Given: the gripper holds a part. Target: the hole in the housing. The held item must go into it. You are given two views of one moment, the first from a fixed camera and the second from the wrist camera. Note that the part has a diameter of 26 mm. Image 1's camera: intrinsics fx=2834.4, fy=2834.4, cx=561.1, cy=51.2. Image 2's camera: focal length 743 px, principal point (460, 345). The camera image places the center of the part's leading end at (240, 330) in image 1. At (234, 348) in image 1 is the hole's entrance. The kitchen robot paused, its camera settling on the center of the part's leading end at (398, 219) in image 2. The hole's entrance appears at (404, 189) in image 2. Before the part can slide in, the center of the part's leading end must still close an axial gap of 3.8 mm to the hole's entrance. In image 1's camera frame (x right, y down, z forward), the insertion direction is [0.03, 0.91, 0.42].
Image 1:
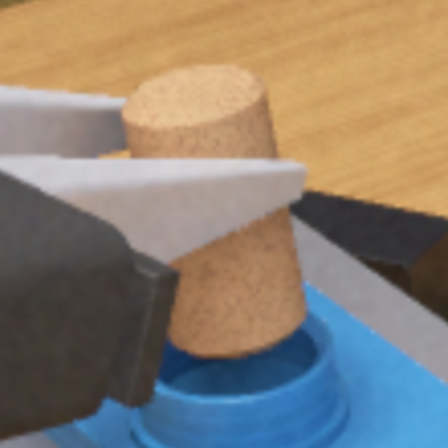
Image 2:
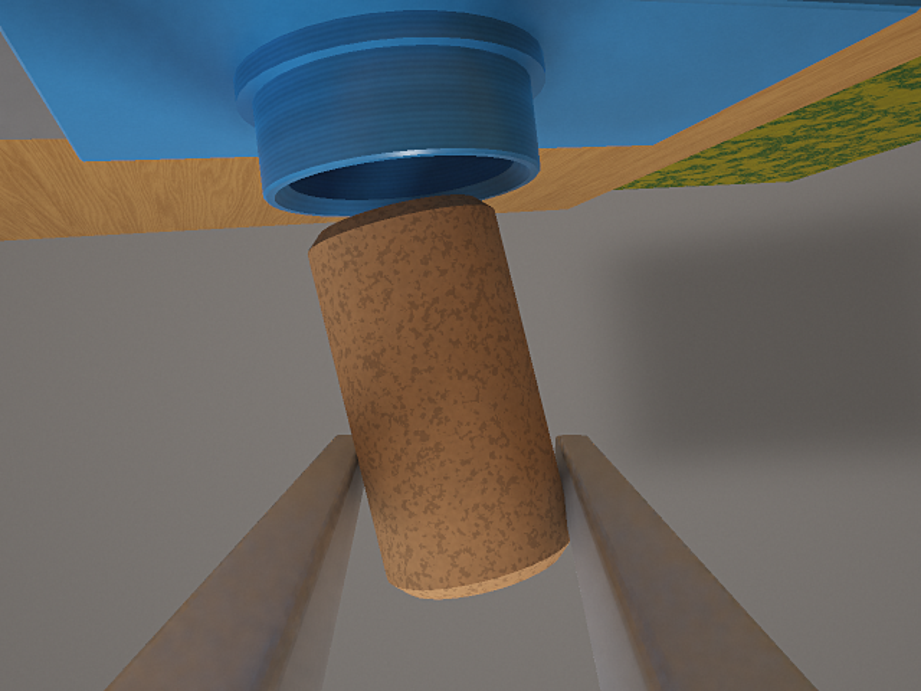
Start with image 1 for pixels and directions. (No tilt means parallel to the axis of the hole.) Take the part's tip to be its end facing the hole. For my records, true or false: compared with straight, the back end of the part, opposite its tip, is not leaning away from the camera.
False

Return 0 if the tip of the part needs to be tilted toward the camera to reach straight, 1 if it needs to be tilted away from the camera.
1

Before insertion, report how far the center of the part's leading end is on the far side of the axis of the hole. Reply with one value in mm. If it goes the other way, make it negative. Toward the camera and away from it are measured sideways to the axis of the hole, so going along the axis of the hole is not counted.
-0.4

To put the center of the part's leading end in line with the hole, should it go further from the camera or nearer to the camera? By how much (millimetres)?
further, 0.4 mm

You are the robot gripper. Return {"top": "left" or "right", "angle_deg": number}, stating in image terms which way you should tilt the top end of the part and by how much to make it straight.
{"top": "right", "angle_deg": 5.5}

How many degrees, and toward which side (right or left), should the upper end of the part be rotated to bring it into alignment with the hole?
5.5° to the right
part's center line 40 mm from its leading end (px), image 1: (200, 131)
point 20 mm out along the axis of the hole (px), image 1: (225, 253)
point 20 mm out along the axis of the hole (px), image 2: (421, 336)
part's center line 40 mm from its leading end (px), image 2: (468, 505)
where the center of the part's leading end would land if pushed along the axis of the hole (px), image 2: (395, 191)
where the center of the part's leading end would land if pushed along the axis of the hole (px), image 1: (241, 348)
